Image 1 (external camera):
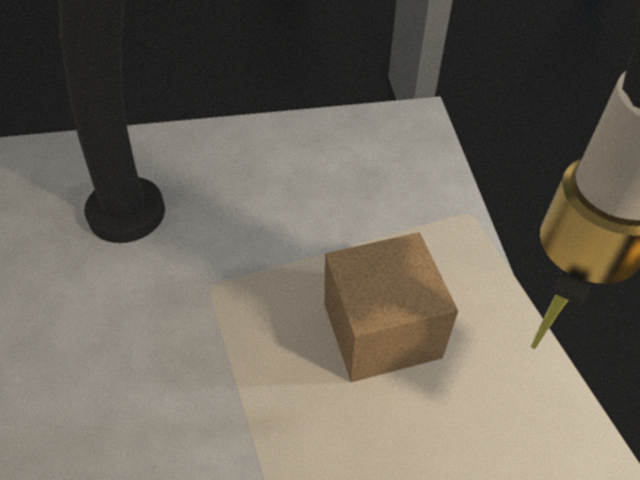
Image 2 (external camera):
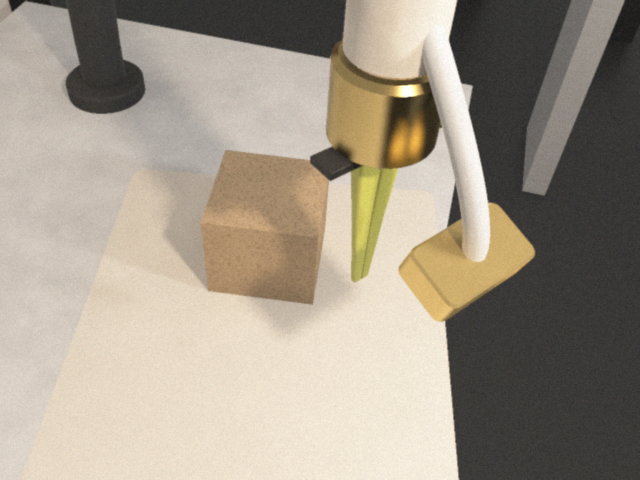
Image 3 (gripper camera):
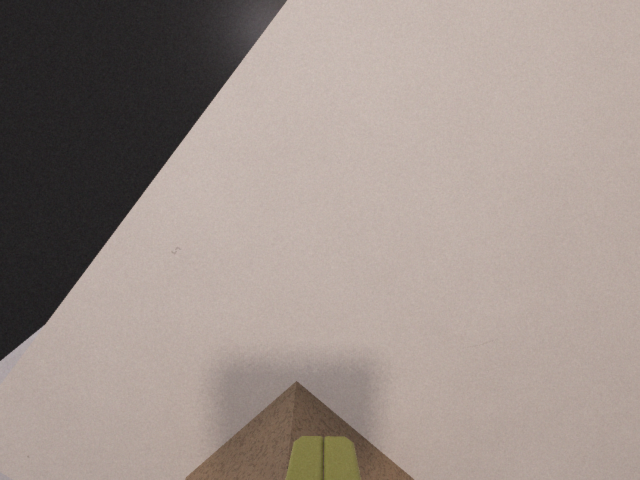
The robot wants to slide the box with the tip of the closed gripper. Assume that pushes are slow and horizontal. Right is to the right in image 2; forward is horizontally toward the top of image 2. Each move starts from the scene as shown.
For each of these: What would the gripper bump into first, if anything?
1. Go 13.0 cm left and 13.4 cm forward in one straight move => Nothing
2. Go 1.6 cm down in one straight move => Nothing
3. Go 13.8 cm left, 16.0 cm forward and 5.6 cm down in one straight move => The box
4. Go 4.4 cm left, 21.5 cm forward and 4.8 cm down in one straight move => The box
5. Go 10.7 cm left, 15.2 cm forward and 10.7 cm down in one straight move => The box
